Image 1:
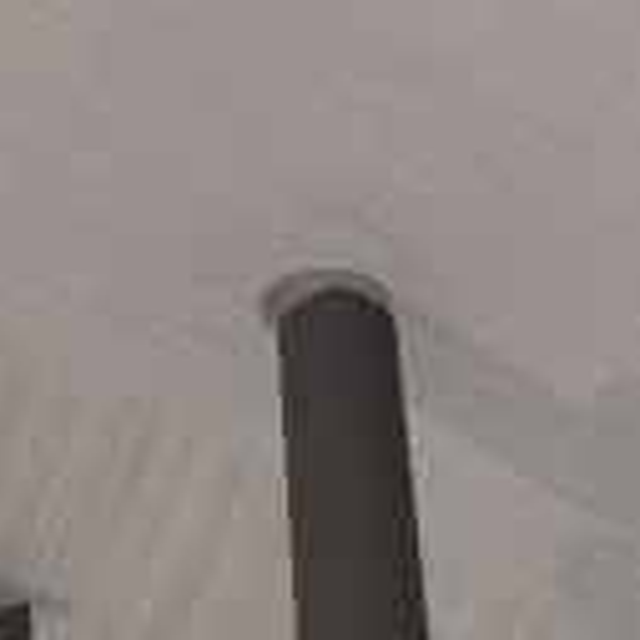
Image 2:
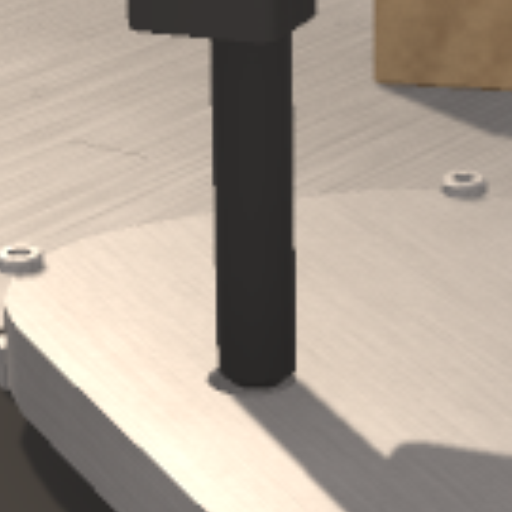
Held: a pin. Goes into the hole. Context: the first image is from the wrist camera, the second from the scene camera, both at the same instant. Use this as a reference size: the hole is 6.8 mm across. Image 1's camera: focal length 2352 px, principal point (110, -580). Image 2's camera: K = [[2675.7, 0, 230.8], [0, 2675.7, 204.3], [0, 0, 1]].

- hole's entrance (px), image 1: (324, 308)
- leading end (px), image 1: (335, 313)
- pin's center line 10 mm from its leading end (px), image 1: (350, 490)
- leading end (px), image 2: (257, 378)
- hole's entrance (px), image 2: (251, 378)
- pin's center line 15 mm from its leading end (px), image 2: (254, 206)
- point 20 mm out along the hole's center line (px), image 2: (247, 147)
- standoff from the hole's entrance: 0.1 mm
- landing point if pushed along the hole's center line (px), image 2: (257, 380)
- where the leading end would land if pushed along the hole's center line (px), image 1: (335, 310)
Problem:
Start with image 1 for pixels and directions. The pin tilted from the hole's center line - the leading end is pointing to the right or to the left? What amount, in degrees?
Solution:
0°
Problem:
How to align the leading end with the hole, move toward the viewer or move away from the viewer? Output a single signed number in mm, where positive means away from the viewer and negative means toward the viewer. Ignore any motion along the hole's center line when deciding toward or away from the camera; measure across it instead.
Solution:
-0.3
